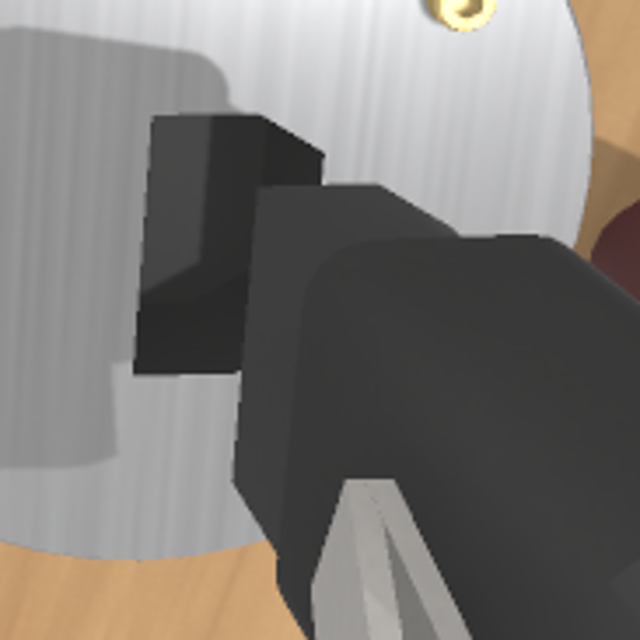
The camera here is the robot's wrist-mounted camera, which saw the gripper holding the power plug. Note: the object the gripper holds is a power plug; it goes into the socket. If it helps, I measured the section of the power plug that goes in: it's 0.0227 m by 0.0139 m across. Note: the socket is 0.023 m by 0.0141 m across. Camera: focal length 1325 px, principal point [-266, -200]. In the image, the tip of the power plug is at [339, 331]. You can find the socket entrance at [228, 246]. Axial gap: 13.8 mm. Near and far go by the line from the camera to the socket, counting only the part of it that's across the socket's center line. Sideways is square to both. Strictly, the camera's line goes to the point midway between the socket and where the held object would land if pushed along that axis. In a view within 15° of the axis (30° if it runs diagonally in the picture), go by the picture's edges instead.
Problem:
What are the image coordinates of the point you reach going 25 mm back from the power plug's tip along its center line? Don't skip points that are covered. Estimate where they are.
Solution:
[590, 621]
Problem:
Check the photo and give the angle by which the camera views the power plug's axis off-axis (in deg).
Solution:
42°
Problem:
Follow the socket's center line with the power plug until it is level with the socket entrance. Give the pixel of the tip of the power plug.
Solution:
[255, 228]
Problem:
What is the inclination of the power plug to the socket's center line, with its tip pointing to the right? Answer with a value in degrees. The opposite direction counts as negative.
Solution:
-1
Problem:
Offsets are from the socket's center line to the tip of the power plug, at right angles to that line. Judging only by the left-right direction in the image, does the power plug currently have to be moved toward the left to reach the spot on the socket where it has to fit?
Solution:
Yes
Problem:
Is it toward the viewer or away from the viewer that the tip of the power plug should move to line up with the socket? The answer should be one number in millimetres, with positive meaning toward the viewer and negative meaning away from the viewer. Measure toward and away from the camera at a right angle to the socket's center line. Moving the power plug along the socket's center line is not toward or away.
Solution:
0.0
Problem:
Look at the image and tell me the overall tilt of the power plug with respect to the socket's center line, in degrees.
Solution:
2°
